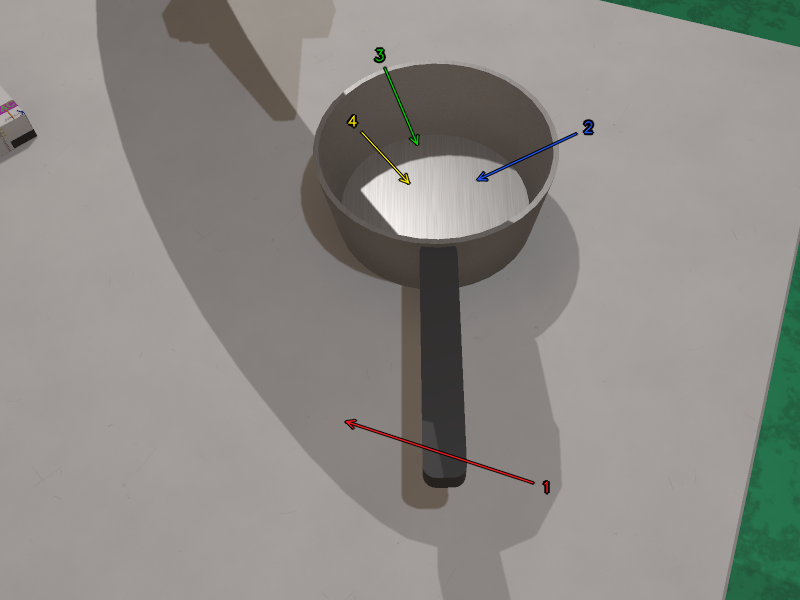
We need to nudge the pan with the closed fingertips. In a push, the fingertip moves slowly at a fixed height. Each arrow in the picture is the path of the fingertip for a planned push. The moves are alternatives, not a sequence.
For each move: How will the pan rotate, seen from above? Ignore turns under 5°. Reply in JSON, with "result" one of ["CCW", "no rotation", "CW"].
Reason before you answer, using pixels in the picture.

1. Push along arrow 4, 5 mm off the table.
Center of mass: [435, 195]
Path: [361, 132] to [408, 182]
Looking along the push, its line passes 1 mm left of the center of mass.
That leaves almost no lever to turn it.
Answer: {"result": "no rotation"}

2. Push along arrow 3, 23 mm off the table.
Center of mass: [435, 195]
Path: [384, 68] to [417, 144]
Looking along the push, its line passes 3 mm left of the center of mass.
That leaves almost no lever to turn it.
Answer: {"result": "no rotation"}
